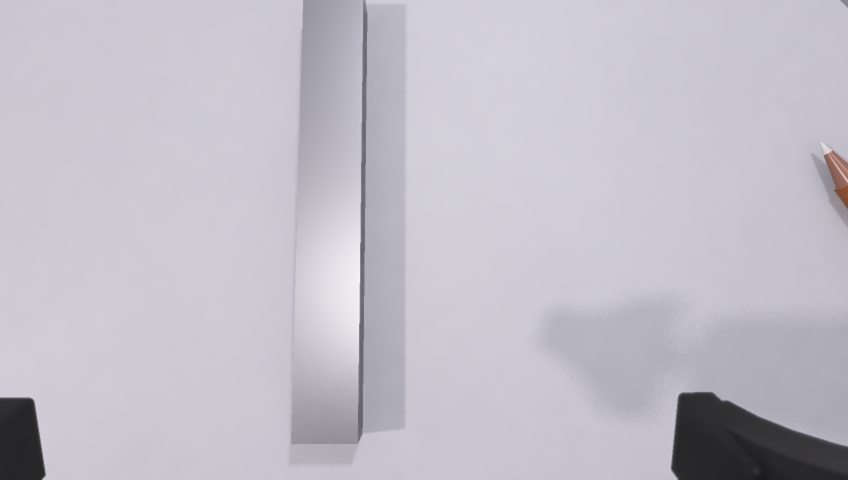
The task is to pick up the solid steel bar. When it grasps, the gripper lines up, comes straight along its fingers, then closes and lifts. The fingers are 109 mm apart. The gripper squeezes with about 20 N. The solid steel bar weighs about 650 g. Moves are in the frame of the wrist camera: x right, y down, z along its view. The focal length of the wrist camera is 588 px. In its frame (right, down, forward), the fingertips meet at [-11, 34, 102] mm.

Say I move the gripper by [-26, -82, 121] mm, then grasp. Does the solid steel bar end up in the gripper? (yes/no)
no

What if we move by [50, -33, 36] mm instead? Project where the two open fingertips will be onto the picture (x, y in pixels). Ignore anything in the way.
[357, 245] and [820, 243]
